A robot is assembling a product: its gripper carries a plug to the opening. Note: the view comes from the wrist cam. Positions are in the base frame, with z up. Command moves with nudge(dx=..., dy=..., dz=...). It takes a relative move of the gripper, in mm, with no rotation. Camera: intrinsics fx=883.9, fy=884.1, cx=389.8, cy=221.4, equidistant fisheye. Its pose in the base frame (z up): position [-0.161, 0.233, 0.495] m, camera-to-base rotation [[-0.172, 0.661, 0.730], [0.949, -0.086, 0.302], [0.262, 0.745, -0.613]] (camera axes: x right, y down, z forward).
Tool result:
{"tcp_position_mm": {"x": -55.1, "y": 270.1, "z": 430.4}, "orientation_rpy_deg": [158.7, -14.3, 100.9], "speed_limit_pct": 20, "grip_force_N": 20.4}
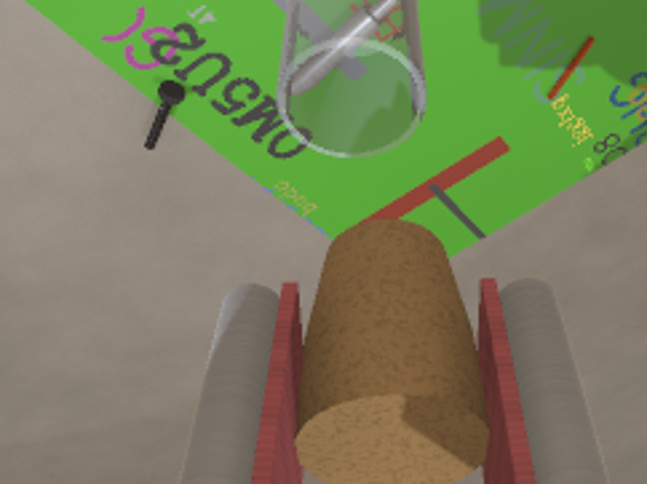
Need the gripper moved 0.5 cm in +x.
nudge(dx=5.0, dy=0.0, dz=0.0)
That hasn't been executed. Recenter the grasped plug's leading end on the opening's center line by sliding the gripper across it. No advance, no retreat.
nudge(dx=-0.8, dy=-5.5, dz=-1.4)
